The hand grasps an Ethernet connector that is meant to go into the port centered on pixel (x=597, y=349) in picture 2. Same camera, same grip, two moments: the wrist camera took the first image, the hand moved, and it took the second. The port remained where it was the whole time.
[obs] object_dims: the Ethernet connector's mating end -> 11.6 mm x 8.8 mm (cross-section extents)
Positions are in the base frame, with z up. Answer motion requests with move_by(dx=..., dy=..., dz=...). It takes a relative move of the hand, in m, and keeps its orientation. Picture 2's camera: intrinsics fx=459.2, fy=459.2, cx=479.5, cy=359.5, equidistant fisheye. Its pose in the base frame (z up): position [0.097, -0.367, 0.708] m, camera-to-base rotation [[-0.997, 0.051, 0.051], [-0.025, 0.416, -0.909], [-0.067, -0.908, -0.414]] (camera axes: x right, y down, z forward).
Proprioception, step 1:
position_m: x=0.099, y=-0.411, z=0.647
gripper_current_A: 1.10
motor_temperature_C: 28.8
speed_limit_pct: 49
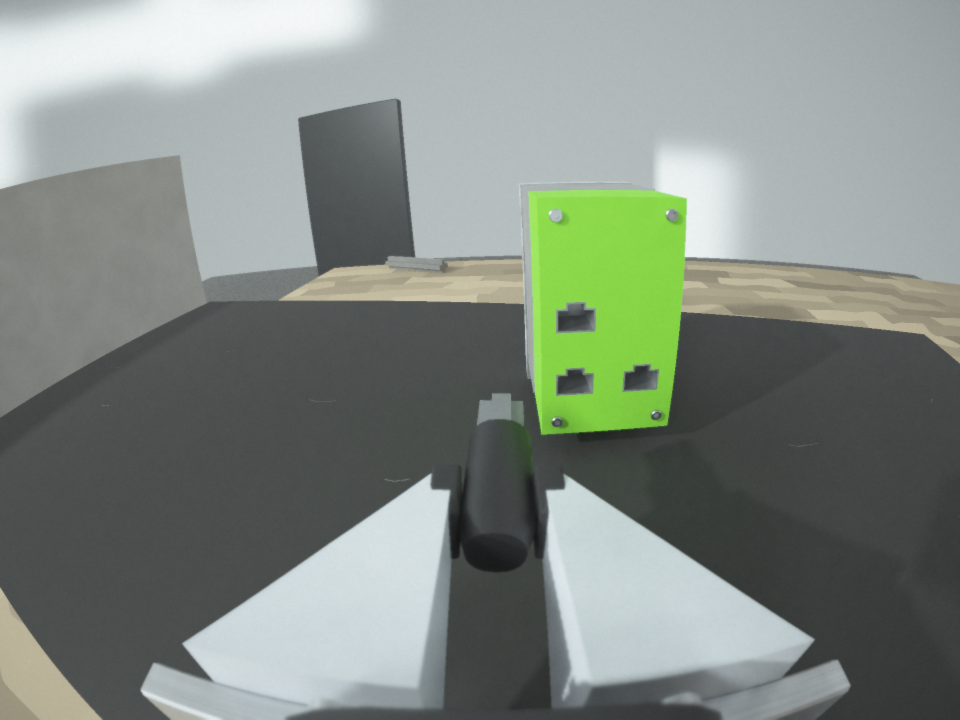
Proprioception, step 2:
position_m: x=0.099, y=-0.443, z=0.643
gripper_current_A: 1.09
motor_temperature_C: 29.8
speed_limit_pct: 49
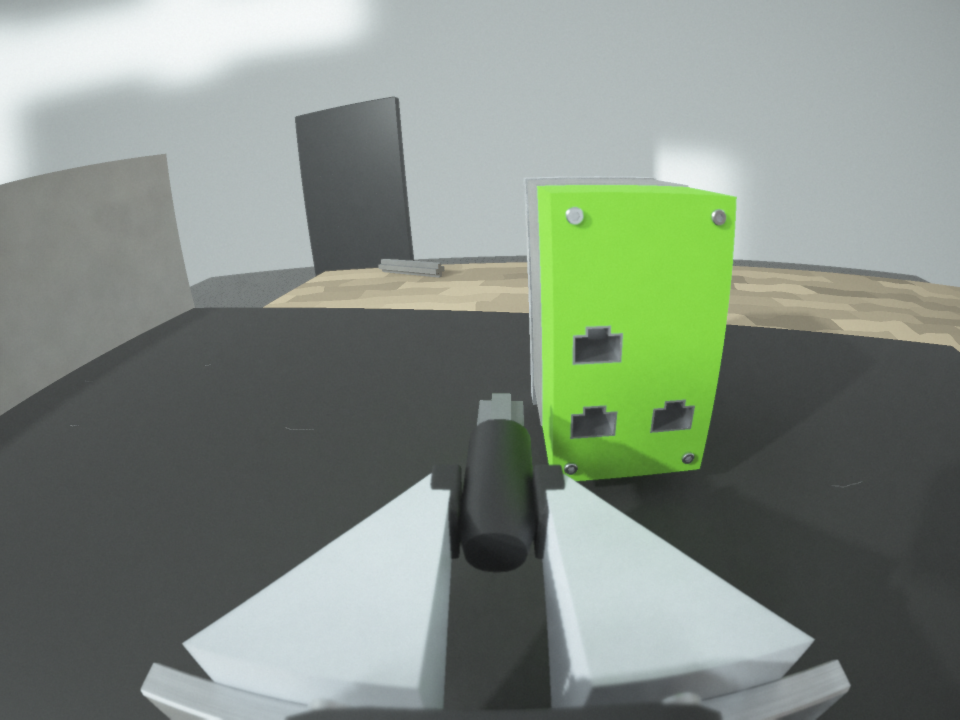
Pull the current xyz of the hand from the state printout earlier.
x=0.099, y=-0.443, z=0.643
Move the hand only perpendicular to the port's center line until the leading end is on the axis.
move_by(dx=-0.026, dy=0.000, dz=0.017)
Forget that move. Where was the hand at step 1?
x=0.099, y=-0.411, z=0.647
